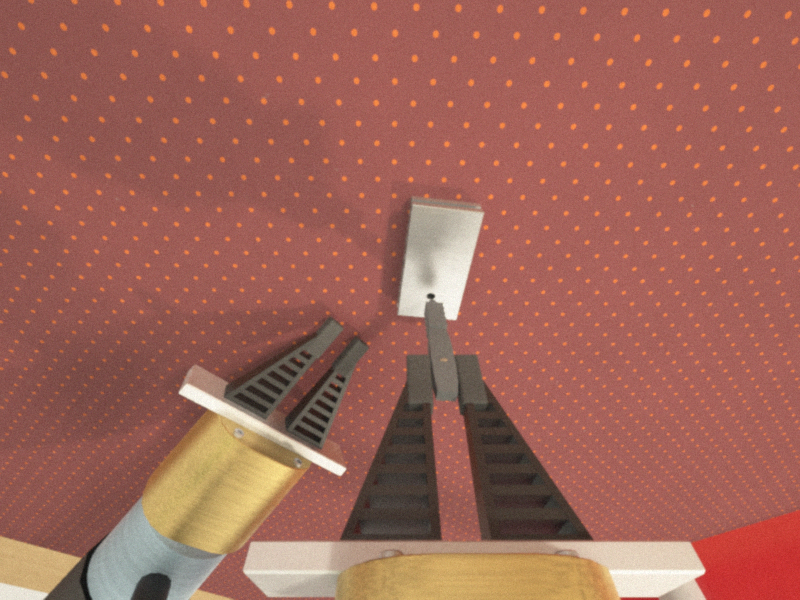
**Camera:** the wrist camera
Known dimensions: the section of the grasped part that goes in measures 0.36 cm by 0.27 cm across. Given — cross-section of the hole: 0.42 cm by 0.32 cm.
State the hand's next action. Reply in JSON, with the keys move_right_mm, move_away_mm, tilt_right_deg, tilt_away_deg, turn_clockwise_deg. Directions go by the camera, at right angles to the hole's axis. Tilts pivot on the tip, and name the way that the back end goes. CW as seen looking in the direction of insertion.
{"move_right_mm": -0.3, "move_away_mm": 1.3, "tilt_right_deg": 0, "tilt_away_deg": 1, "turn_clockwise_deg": 2}
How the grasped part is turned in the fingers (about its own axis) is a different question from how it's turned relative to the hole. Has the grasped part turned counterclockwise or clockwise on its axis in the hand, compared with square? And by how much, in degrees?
Unclear from this view: somewhere between 11° clockwise and 27° counterclockwise. I'd look again from closer, or from another side.
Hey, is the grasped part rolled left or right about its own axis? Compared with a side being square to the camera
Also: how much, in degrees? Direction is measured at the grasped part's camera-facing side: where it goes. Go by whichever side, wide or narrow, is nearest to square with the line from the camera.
Can't tell exactly from this view: probably between 9° right and 46° right. I'd look again from closer, or from another side.
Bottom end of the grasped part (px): [432, 300]
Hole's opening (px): [430, 296]
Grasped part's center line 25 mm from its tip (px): [437, 333]
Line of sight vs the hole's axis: 34°
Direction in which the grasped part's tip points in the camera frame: [-0.01, -0.55, 0.84]
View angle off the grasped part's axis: 34°
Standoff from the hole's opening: 5.3 mm
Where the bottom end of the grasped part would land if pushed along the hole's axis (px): [431, 294]
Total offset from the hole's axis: 1.3 mm
